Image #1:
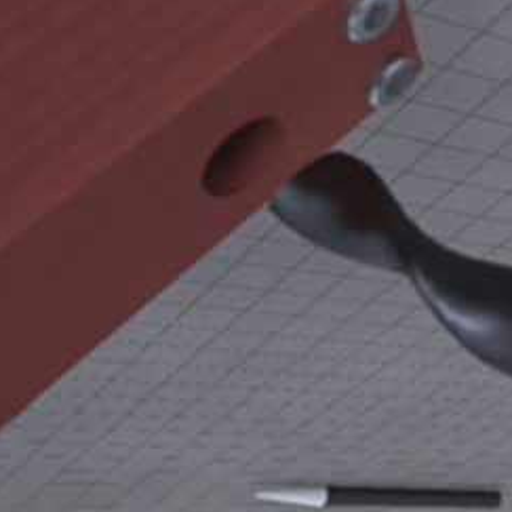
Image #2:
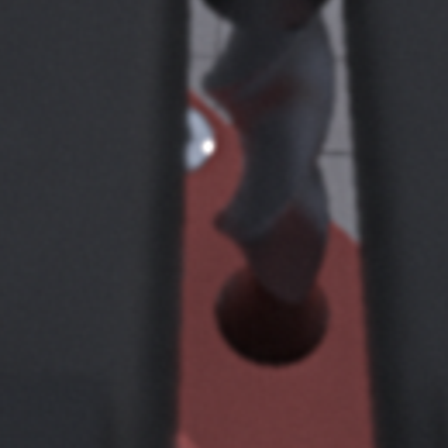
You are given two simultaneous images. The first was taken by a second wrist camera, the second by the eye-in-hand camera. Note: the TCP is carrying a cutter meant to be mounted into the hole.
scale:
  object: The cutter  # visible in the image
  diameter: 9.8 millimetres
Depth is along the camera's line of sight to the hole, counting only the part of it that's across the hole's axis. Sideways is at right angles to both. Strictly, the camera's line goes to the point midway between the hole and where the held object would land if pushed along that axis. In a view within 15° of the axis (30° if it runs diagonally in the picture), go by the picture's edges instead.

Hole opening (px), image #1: (245, 156)
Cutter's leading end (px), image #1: (306, 180)
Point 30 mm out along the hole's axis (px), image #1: (458, 333)
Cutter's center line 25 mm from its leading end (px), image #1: (490, 304)
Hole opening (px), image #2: (272, 312)
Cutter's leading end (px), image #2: (271, 256)
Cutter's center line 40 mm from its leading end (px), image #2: (267, 33)
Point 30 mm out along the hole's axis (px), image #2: (315, 158)
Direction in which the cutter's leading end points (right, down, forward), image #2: [-0.01, 0.51, 0.86]
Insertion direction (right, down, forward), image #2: [-0.13, 0.53, 0.84]
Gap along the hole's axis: 5.9 mm
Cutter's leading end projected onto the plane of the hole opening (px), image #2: (264, 283)
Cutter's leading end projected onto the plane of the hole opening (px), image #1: (267, 148)
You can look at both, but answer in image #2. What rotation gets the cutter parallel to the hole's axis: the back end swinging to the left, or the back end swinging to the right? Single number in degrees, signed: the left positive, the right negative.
-6
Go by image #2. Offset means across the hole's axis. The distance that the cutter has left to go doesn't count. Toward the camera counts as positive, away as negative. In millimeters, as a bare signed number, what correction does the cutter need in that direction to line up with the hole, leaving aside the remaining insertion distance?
2.4
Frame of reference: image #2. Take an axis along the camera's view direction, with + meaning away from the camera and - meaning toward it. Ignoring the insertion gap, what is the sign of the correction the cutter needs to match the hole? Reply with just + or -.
-
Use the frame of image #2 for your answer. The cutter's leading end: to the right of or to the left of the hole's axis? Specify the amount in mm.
Left, 1.3 mm
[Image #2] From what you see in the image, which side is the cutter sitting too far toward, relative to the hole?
The left
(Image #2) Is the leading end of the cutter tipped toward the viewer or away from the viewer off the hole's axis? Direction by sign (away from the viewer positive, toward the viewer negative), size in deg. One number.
3
